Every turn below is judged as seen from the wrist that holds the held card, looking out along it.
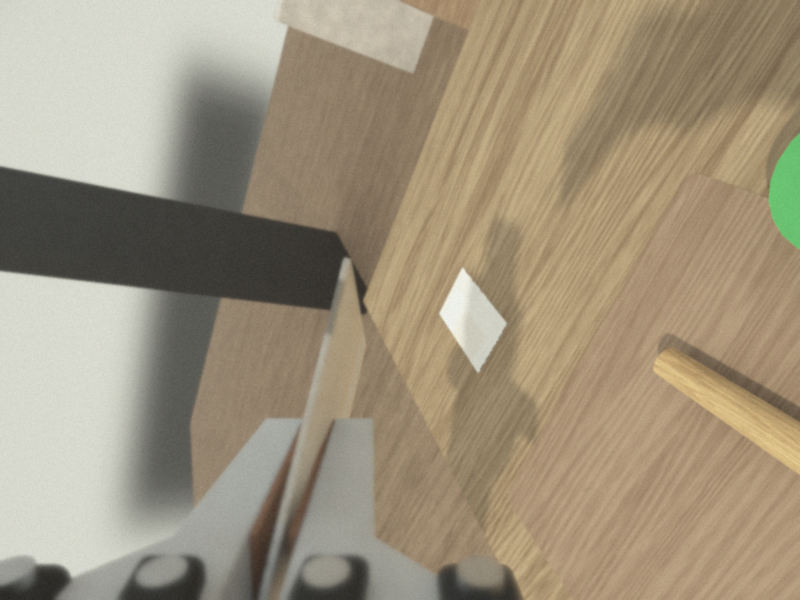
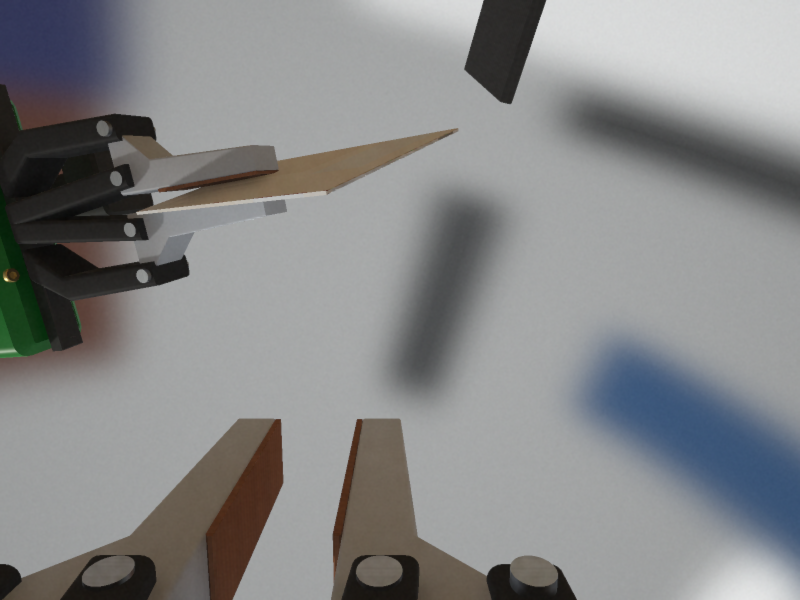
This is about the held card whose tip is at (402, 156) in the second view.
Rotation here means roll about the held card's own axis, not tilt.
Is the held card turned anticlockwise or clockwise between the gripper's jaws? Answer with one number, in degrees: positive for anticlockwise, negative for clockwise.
-12
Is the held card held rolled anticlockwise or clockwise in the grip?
Clockwise
